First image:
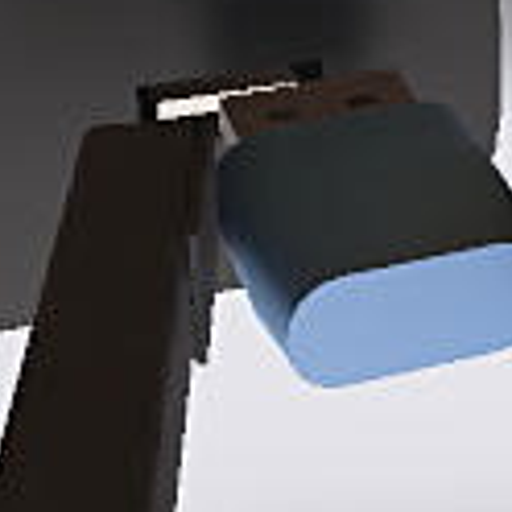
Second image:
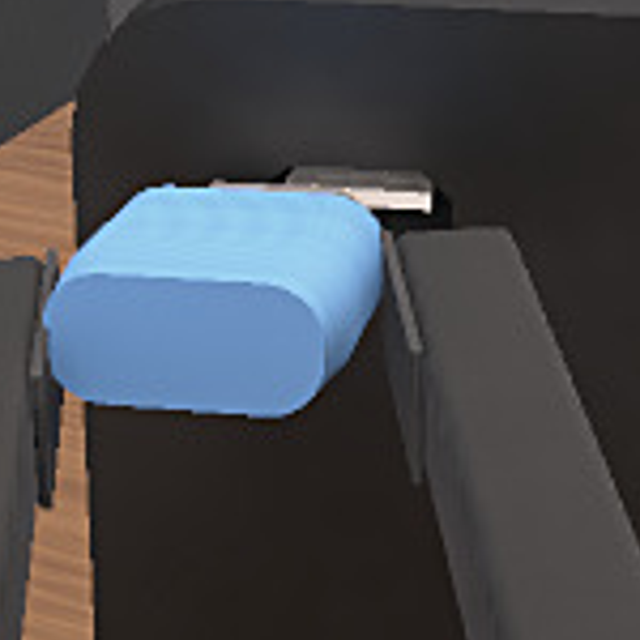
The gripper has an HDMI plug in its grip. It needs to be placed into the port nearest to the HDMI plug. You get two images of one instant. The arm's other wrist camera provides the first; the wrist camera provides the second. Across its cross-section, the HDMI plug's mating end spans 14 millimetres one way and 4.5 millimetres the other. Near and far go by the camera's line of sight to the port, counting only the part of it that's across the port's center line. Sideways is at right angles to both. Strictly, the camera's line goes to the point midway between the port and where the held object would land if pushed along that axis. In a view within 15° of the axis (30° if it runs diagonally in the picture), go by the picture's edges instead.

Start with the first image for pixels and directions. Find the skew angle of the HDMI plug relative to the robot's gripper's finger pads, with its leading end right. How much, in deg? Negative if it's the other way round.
-16

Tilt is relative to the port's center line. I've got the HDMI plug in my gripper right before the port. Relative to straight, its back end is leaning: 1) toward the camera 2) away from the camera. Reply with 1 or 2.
2

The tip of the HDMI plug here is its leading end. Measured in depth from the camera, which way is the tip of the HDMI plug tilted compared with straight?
Toward the camera

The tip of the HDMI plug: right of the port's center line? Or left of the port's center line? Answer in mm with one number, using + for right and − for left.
4.8

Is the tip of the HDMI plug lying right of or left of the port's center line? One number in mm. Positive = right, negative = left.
4.8
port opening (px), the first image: (232, 104)
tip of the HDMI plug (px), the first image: (307, 106)
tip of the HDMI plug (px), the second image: (279, 213)
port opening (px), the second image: (355, 201)
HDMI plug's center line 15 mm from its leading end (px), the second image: (230, 278)
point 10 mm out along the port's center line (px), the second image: (332, 258)
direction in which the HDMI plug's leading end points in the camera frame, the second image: [0.22, -0.11, 0.97]
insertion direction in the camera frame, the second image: [0.21, -0.22, 0.95]
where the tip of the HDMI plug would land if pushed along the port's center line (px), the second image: (286, 199)
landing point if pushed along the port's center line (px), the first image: (298, 92)
